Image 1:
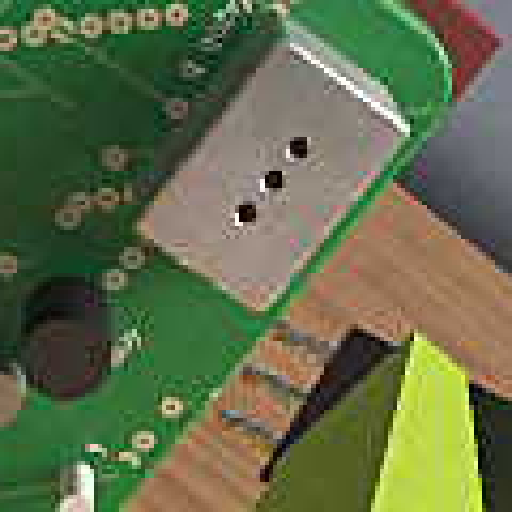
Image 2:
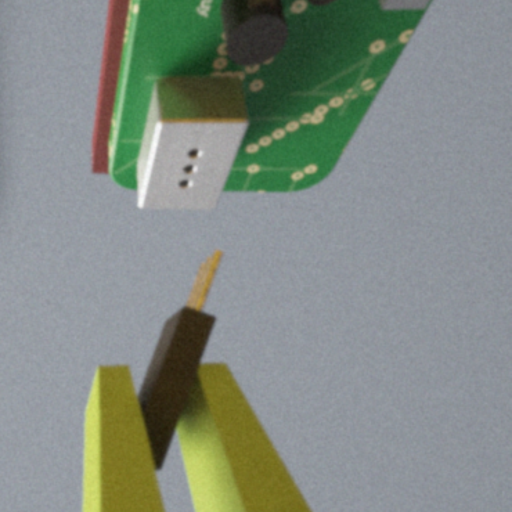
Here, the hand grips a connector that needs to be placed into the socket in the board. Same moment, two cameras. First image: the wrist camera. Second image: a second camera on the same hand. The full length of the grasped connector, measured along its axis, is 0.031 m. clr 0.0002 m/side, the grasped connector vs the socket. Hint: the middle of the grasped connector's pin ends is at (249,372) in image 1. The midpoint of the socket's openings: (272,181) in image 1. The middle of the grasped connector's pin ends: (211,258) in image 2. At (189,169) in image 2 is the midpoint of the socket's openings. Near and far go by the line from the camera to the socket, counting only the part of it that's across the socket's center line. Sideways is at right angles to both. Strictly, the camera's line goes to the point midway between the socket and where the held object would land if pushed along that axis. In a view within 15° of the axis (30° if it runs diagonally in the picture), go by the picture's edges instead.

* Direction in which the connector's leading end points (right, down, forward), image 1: [-0.62, -0.21, 0.76]
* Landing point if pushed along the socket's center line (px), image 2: (198,139)
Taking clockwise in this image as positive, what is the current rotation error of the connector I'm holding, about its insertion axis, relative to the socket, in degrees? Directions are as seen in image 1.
+4°
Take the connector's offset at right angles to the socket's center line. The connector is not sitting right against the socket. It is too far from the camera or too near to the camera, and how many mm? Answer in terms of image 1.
Too far from the camera, by 4.2 mm.
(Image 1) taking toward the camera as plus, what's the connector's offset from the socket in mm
-4.2 mm
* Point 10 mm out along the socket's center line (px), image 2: (193,215)
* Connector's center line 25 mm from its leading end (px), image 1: (481,501)
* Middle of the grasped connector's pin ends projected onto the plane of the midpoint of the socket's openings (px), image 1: (223,241)
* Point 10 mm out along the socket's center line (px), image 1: (286,227)
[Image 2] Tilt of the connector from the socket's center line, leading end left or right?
Right
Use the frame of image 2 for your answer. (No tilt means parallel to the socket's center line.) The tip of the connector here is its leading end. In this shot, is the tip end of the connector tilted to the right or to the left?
It's tilted to the right.
